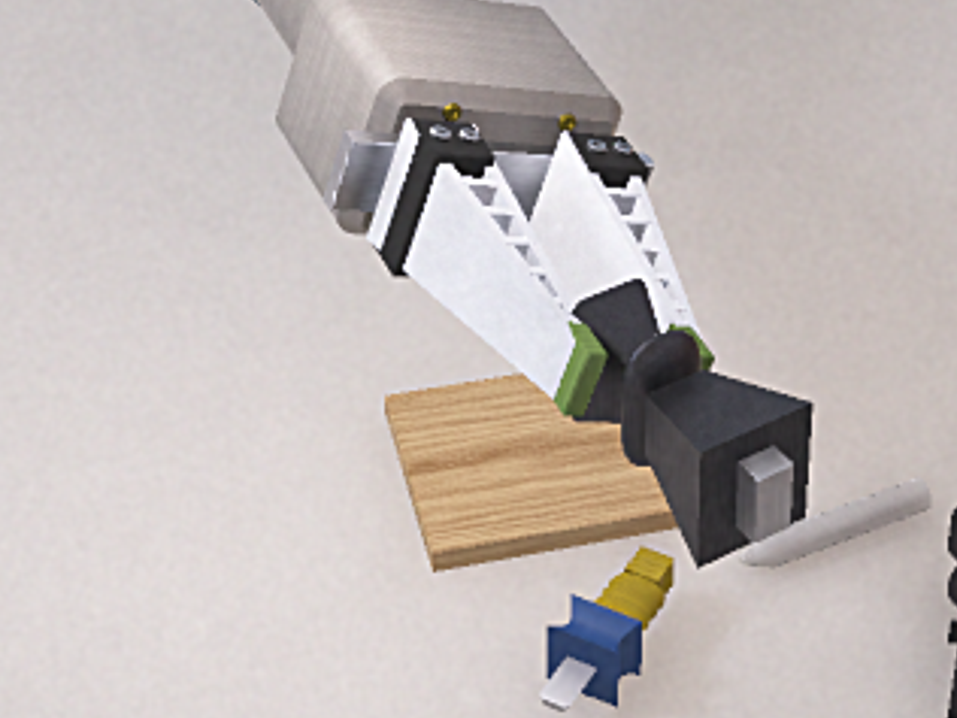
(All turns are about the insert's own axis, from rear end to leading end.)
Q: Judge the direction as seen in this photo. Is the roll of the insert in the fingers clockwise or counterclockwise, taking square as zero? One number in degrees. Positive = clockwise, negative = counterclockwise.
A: -20

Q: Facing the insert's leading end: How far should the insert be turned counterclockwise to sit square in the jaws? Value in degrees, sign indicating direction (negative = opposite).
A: -20
